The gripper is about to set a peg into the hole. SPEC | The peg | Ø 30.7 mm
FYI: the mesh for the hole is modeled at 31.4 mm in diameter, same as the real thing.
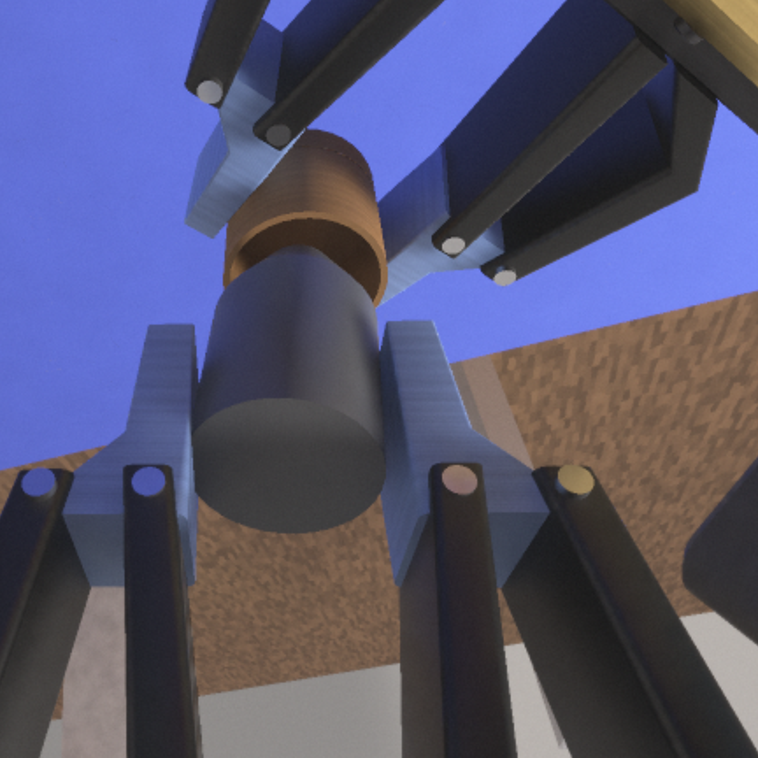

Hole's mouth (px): (304, 282)
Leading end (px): (298, 274)
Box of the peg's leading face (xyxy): [264, 244, 332, 302]
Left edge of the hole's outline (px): (230, 286)
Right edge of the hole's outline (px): (380, 277)
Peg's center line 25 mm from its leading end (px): (292, 350)
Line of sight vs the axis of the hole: 38°
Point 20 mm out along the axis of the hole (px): (307, 347)
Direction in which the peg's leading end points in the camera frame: [0.13, -0.68, 0.72]
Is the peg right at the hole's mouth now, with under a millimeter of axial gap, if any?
Yes
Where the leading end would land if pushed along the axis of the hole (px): (298, 271)
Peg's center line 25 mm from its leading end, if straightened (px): (300, 358)
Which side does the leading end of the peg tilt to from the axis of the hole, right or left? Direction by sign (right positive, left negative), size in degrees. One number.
3
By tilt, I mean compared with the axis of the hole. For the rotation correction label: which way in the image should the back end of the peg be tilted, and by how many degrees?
Right, 3°
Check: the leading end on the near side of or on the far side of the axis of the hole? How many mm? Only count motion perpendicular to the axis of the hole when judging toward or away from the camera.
Near side, 2.9 mm
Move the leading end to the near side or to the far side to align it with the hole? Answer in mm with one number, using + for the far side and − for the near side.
2.9
